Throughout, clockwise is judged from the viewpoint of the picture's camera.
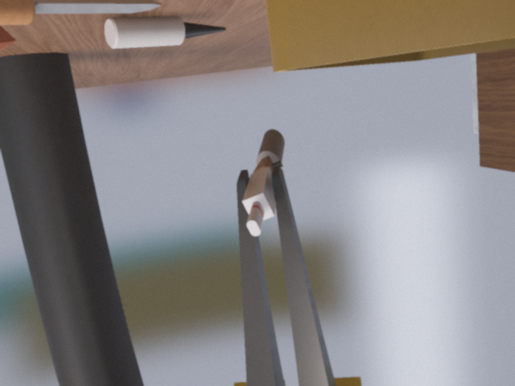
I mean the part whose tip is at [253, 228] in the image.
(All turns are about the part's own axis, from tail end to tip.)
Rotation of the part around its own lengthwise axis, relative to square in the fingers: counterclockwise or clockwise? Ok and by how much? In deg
17° counterclockwise
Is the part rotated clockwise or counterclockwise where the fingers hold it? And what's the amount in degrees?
17° counterclockwise
